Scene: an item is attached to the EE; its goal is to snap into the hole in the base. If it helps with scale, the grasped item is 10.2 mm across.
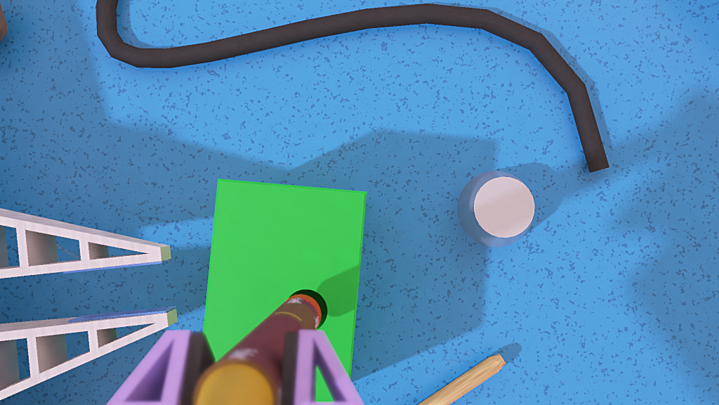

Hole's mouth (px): (305, 311)
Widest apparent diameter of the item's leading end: 33 px
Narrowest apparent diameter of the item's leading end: 32 px
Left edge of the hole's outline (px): (283, 311)
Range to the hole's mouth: 19.5 cm

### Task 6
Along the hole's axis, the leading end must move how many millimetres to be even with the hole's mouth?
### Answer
Can't tell exactly when looking along the axis: roughly 0 to 19 mm. A look from the side would help.
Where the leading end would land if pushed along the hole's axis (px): (303, 311)
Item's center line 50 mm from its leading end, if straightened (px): (279, 344)

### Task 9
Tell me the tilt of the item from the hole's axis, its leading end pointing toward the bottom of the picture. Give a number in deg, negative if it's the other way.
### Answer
0

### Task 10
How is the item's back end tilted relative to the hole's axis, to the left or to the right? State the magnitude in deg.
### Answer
0°

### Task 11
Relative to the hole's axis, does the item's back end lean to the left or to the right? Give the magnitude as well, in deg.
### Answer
0°
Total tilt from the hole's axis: 0°
